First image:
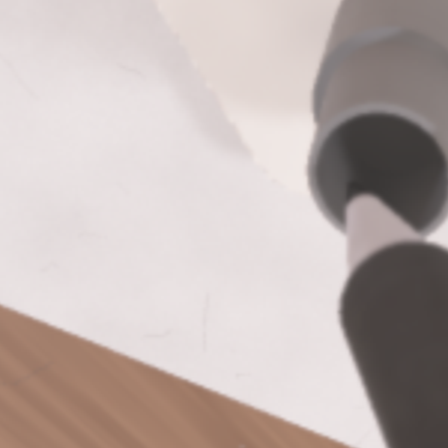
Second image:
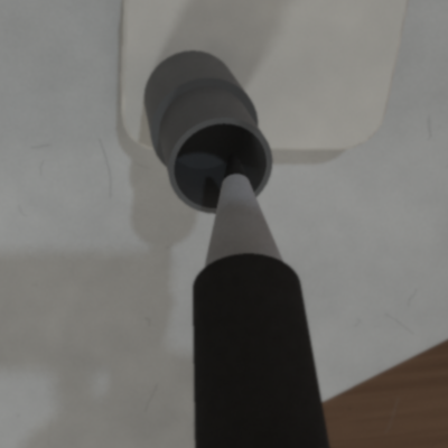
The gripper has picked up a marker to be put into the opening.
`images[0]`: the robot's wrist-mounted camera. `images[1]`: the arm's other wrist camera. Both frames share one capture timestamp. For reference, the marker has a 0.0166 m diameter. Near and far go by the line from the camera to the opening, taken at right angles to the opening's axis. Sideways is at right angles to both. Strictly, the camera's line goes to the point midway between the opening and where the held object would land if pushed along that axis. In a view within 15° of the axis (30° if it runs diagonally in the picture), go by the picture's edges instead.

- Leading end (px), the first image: [352, 187]
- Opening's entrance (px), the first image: [383, 178]
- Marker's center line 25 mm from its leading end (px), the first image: [390, 267]
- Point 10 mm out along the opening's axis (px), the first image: [377, 211]
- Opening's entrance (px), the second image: [220, 167]
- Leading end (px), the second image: [233, 156]
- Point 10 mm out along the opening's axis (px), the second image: [228, 186]
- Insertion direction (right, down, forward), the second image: [0.04, -0.45, 0.89]
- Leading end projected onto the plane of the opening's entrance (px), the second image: [230, 151]
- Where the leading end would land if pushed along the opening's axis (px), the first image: [354, 177]
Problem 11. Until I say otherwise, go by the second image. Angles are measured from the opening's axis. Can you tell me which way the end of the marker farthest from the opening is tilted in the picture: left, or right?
Left
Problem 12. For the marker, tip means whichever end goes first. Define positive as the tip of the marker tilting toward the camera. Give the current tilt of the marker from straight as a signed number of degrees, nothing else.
11.6
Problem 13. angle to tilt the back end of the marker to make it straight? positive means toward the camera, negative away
+11.6°
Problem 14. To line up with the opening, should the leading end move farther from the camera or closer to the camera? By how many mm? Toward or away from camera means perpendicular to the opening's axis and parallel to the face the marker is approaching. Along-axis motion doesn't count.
2.3 mm farther
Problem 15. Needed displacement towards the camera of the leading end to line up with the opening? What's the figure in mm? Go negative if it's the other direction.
-2.3
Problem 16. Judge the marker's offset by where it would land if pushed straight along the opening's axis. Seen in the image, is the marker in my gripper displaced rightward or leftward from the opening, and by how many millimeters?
Rightward, 3.2 mm
